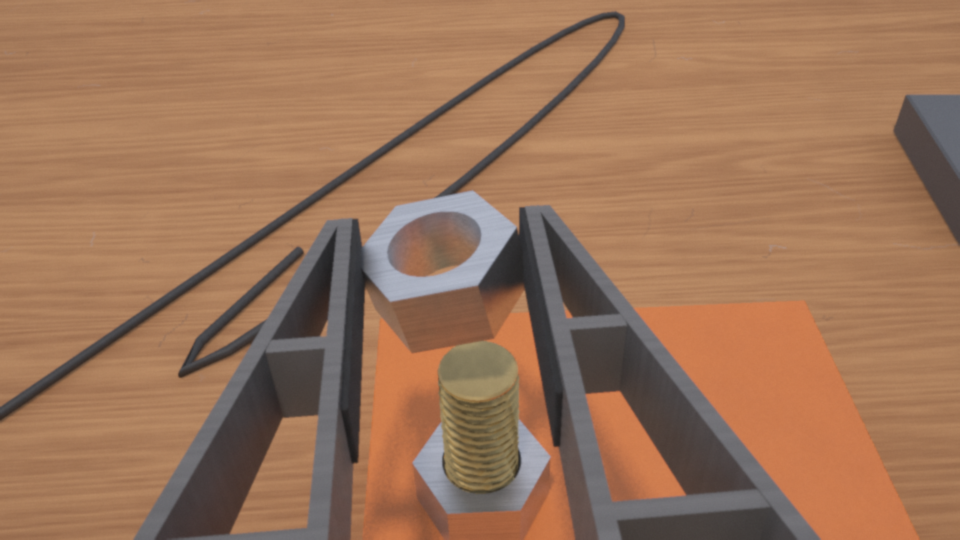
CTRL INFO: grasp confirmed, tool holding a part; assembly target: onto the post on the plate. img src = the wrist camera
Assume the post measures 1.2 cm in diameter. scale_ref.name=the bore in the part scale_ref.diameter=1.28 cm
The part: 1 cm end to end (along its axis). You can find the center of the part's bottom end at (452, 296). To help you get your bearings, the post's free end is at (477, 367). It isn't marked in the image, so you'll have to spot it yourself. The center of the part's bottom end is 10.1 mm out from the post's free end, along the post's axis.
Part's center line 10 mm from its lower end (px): (434, 243)
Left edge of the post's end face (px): (437, 370)
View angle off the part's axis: 47°
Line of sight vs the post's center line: 42°
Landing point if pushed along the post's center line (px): (455, 346)
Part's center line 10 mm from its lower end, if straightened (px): (448, 241)
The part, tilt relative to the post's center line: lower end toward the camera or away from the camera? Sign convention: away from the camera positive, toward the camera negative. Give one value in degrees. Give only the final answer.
1
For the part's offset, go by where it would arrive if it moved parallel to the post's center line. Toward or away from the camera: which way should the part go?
Toward the camera
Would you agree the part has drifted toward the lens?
No
